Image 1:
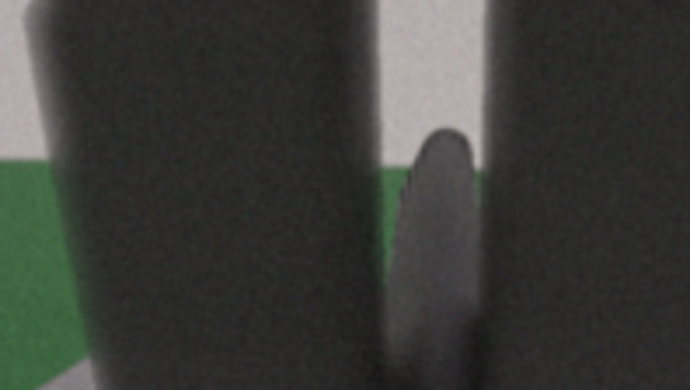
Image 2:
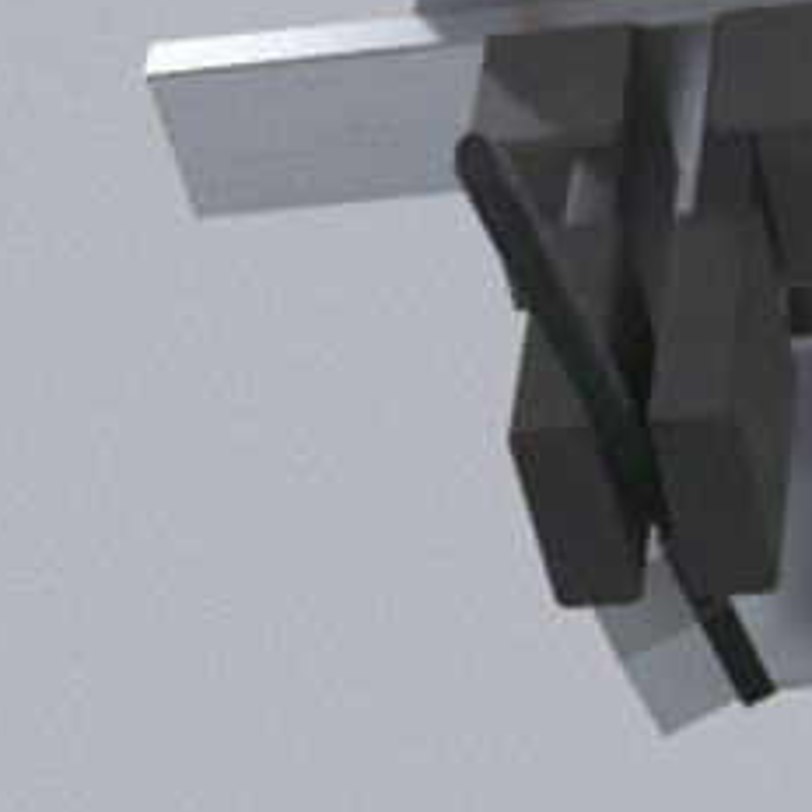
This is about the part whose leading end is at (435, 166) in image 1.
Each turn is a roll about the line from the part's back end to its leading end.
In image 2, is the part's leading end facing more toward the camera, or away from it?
Toward
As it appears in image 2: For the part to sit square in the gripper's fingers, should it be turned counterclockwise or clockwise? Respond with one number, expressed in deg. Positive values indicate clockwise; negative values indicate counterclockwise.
25
